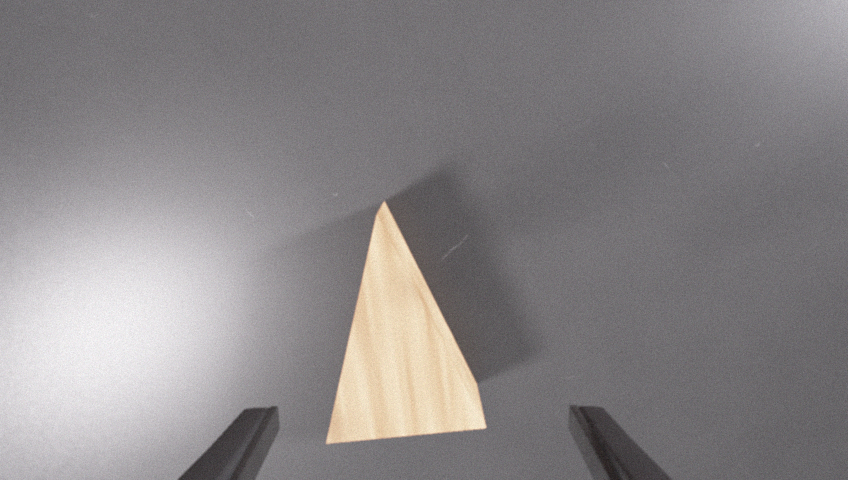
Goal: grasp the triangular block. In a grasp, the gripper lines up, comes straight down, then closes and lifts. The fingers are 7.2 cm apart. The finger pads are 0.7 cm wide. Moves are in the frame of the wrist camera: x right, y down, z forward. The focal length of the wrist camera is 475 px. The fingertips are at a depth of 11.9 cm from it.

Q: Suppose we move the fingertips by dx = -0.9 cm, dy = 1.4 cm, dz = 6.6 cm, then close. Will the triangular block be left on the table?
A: No

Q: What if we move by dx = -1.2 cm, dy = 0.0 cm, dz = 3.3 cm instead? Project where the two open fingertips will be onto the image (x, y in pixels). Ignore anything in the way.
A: (272, 378) and (497, 377)

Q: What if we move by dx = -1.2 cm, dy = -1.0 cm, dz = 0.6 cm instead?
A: (242, 370) and (516, 368)

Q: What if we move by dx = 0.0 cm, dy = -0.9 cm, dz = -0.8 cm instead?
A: (269, 389) and (578, 388)
